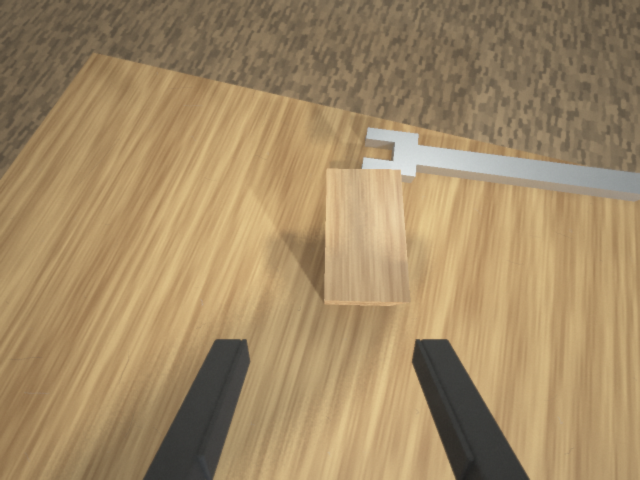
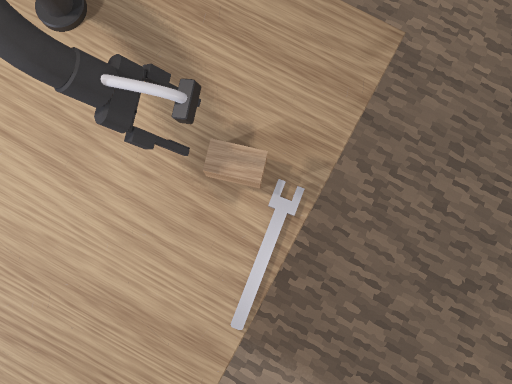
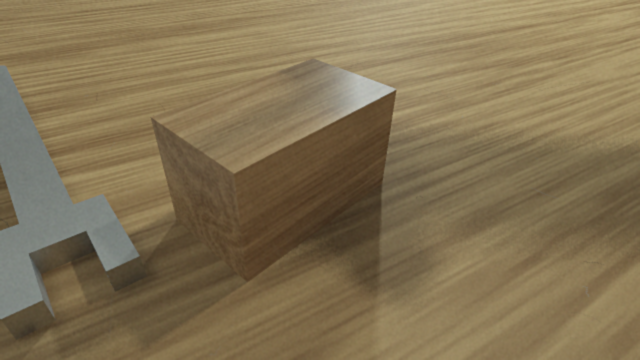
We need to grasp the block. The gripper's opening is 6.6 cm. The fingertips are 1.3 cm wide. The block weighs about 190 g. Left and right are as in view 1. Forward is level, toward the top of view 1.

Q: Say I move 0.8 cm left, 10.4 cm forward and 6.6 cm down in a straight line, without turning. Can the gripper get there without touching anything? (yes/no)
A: no
